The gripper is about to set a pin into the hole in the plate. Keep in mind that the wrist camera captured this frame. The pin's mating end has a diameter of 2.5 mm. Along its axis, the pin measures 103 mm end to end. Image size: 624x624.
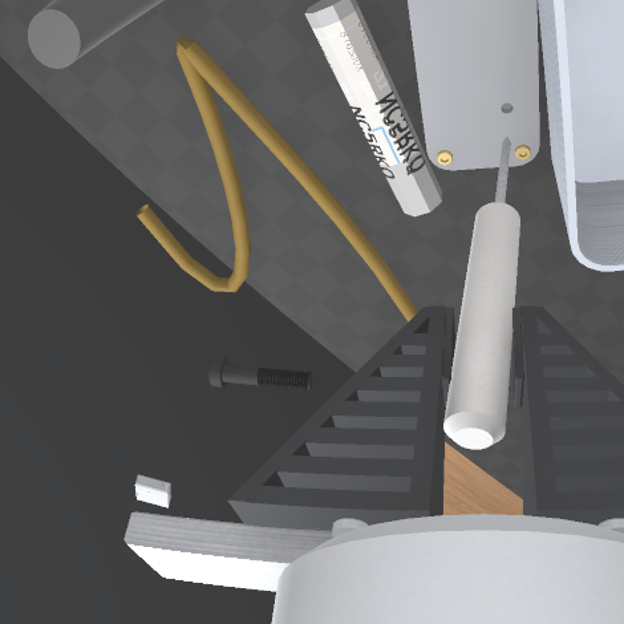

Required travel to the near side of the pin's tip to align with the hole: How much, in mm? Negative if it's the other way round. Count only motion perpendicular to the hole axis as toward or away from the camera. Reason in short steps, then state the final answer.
Tip at (507, 137), hole at (507, 108)
Gap along the axis ≈ 13.4 mm
Pushed straight in, it lands at (504, 116)
Its miss has a component of 7.4 px to the far side
Scale that way ≈ 2.84 px/mm
Offset = 7.4 / 2.84 = 2.6 mm
So: 2.6
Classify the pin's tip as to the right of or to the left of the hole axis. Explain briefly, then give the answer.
Tip at (507, 137), hole at (507, 108)
Gap along the axis ≈ 13.4 mm
Pushed straight in, it lands at (504, 116)
Its miss has a component of 3.6 px left
Scale that way ≈ 3.25 px/mm
Offset = 3.6 / 3.25 = 1.1 mm
So: left
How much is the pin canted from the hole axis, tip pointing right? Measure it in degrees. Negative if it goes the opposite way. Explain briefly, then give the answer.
Tip at (507, 137)
50 mm back along its center line: (495, 244)
If it were straight, that would be at (520, 245)
The difference has a component of 24.8 px left
At about 4.36 px/mm, that's 24.8 / 4.36 = 5.7 mm
Its tail end leans asin(5.7 / 50) = 7° that way, so its tip points right
So: 7
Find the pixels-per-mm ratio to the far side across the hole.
2.9
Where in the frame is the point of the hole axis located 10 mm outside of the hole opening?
(509, 123)
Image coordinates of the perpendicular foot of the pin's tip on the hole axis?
(510, 129)
